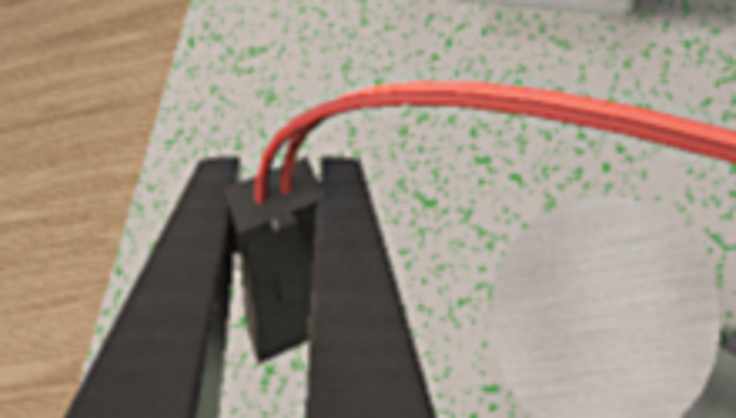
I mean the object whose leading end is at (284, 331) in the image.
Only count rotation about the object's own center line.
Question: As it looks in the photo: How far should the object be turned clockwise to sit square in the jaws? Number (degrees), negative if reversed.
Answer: 24

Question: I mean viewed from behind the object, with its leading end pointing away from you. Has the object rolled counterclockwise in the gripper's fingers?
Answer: Yes

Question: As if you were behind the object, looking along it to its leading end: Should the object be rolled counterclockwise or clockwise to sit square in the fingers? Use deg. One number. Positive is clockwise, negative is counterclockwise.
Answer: 24
